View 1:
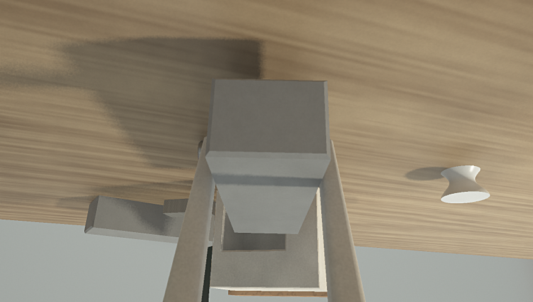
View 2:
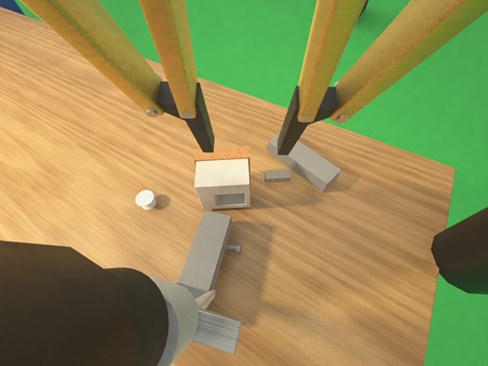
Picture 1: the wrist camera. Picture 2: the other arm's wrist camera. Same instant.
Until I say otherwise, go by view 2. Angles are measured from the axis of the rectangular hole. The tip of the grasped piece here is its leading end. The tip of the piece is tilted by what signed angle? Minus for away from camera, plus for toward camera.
+2.0°
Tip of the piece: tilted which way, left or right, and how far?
16.1° to the right
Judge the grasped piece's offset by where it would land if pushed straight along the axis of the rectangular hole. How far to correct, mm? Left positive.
-13.4 mm
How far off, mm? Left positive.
13.4 mm
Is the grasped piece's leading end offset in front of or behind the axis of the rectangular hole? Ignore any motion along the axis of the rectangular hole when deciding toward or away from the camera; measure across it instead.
Behind
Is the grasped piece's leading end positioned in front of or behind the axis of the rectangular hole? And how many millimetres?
4.3 mm behind
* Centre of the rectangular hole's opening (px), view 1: (253, 224)
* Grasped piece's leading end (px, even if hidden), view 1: (266, 210)
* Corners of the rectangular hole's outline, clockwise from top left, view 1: (225, 202), (284, 199), (284, 249), (222, 250)
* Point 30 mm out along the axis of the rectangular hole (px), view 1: (236, 213)
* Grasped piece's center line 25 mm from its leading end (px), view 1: (266, 198)
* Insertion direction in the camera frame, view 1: [0.27, 0.37, 0.89]
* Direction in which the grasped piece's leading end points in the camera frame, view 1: [0.00, 0.38, 0.92]
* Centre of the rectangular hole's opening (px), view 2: (230, 200)
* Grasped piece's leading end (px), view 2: (219, 216)
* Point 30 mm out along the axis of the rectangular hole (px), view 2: (230, 221)
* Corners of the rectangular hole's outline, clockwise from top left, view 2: (213, 195), (244, 193), (245, 204), (216, 205)
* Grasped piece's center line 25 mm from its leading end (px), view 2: (213, 235)
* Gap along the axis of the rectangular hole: 20.5 mm
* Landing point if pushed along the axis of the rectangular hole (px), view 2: (219, 201)
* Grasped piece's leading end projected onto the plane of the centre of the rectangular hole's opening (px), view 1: (276, 219)
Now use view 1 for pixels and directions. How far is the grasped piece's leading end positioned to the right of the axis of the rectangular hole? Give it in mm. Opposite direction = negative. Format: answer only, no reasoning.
13.9
